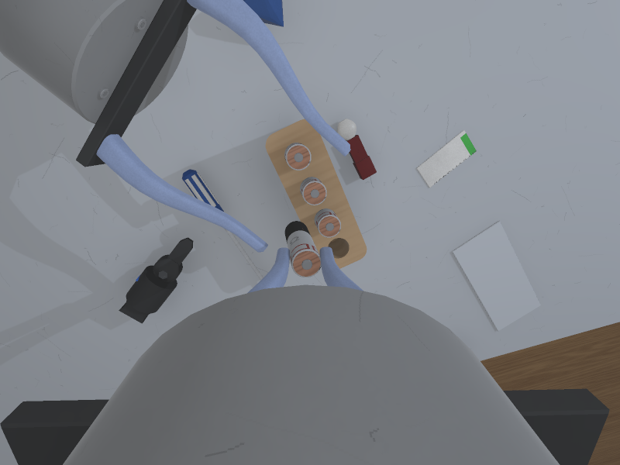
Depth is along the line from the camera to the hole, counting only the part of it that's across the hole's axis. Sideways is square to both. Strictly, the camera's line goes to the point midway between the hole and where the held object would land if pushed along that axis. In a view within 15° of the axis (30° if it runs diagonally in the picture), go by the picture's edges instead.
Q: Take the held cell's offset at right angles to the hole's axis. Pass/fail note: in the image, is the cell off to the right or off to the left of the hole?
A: Off to the left
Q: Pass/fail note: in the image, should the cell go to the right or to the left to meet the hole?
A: To the right
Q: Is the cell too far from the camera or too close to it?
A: Too close to the camera, by 25.2 mm.
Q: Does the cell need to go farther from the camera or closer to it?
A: Farther from the camera, by 25.2 mm.
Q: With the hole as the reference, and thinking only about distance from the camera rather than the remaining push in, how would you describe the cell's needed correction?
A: Further from the camera
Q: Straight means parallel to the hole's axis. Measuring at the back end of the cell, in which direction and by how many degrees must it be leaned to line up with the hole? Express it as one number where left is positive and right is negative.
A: +2°
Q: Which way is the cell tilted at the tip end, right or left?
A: Left
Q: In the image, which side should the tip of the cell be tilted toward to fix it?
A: Right
